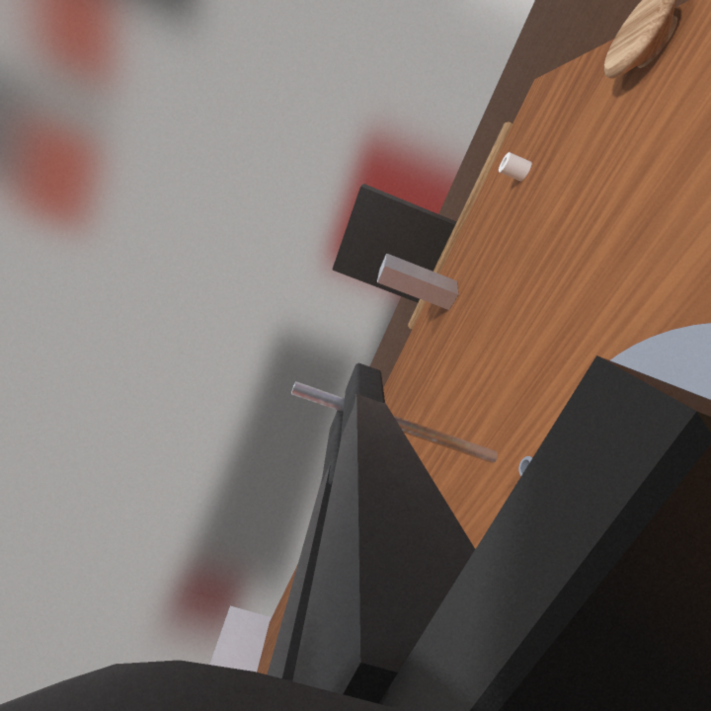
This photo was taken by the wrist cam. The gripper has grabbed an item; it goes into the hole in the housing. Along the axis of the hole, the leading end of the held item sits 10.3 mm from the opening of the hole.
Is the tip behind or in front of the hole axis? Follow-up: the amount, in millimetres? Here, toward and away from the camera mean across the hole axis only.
0.7 mm behind
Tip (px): (493, 457)
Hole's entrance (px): (525, 466)
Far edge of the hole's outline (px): (521, 465)
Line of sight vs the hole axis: 57°
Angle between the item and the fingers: 90°
